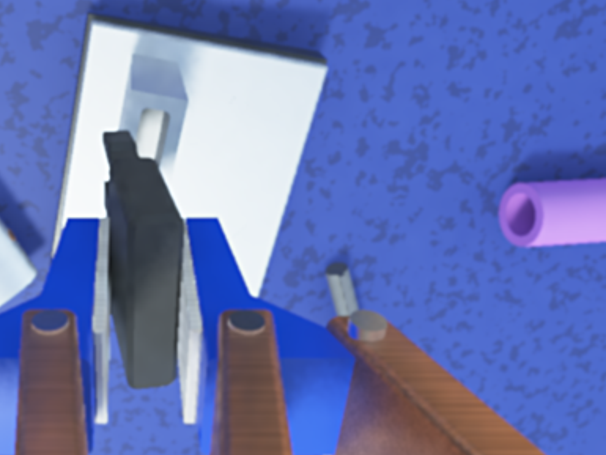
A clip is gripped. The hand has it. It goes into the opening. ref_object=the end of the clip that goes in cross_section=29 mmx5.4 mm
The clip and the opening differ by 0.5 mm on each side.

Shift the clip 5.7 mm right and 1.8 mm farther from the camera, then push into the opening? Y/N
No. Tilt the clip's back end 10 degrees left and 6 degrees closer to the camera, pivoting on its leading end. Twist it 11 degrees clockwise, as seen from its back end. Then make that move, and slide it straight in.

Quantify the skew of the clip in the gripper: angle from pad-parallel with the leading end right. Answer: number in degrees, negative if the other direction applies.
-9

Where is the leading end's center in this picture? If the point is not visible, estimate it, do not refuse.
x=116, y=191

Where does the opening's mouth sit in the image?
x=143, y=175

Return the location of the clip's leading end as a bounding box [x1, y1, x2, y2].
[101, 129, 129, 247]

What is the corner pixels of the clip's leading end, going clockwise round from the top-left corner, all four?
x=101, y=131, x=129, y=129, x=129, y=245, x=103, y=247

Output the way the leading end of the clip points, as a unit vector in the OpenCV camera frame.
[-0.16, -0.53, 0.84]

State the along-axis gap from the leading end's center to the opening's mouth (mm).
14.5 mm

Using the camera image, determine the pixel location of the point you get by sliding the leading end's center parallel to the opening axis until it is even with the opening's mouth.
x=117, y=167
